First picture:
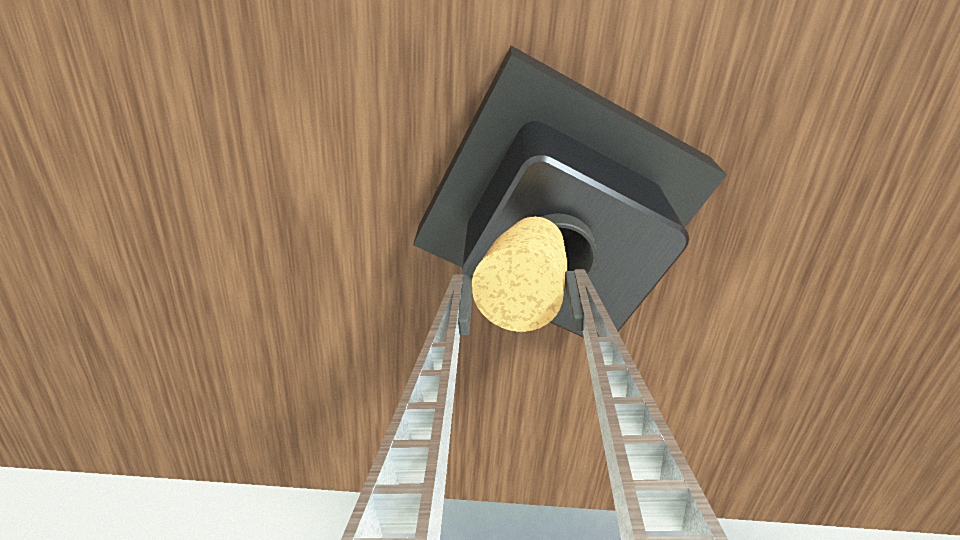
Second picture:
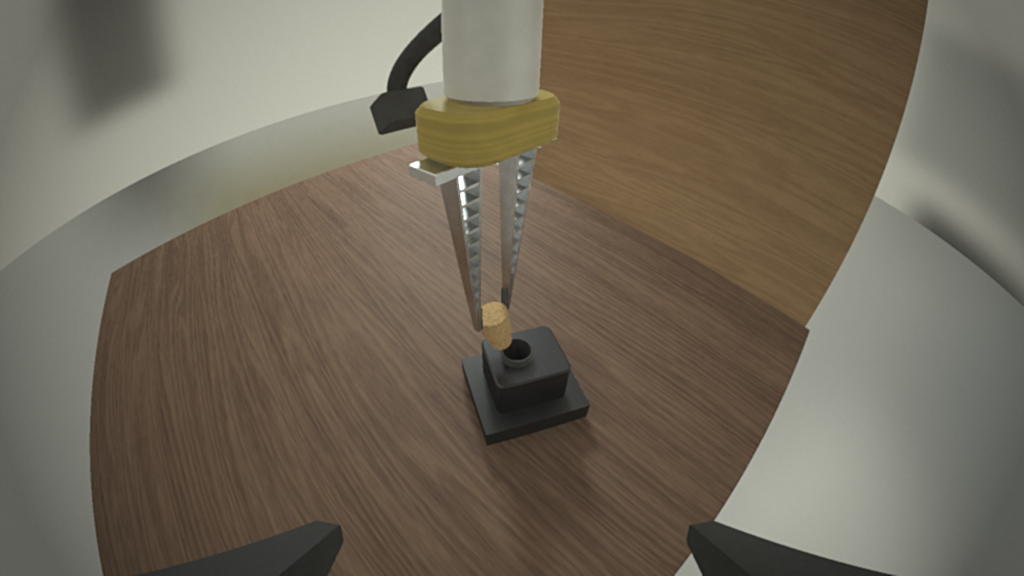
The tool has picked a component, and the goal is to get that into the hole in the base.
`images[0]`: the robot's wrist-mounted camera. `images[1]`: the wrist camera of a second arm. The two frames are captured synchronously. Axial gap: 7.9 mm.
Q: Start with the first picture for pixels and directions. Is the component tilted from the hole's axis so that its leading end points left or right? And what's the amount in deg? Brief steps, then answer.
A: Leading end at [535, 242]
30 mm back along its center line: [518, 286]
If it were straight, that would be at [541, 298]
The difference has a component of 20.8 px left
At about 3.94 px/mm, that's 20.8 / 3.94 = 5.3 mm
Its rear end leans asin(5.3 / 30) = 10° that way, so its leading end points right
Answer: right, 10°
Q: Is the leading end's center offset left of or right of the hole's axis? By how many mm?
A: left, 5.9 mm
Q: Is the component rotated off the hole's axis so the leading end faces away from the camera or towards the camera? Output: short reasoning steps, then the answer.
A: Leading end at [535, 242]
30 mm back along its center line: [518, 286]
If it were straight, that would be at [541, 298]
The difference has a component of 13.0 px towards the camera
At about 3.3 px/mm, that's 13.0 / 3.3 = 3.9 mm
Its rear end leans asin(3.9 / 30) = 7° that way, so its leading end points away from the camera
Answer: away
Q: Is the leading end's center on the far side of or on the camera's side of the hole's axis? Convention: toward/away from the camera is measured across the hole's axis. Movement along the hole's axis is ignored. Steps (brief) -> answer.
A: The first picture: leading end at [535, 242], hole at [557, 259]
The second picture: leading end at [500, 341], hole at [516, 349]
Let g be the gap along the axis, d the offset away from the first picture's camera, and s the offset to the right in the first picture
s ≈ -5.9 mm
In the first picture it looks -6.0 mm out along the axis: 0.5 g + 0.87 d + 0.03 s = -6.0
In the second picture it looks 5.8 mm out along the axis: 0.65 g - 0.4 d + 0.64 s = 5.8
Solving: g = 7.8 mm, d = -11.2 mm
Answer: camera's side
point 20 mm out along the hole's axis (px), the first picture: [562, 293]
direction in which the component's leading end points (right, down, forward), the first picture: [0.23, -0.41, 0.88]
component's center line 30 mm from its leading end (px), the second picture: [492, 316]
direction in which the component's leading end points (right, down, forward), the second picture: [0.18, 0.70, 0.69]
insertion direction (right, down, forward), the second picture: [-0.03, 0.76, 0.65]
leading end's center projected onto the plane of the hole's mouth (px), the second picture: [500, 347]
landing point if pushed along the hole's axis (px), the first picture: [534, 231]
